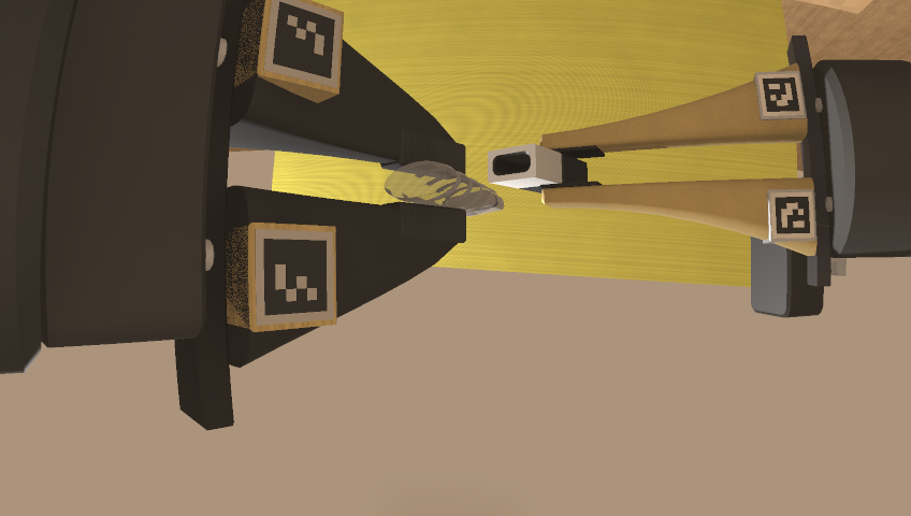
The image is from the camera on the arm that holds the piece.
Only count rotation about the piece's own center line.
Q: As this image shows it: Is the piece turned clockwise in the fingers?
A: No
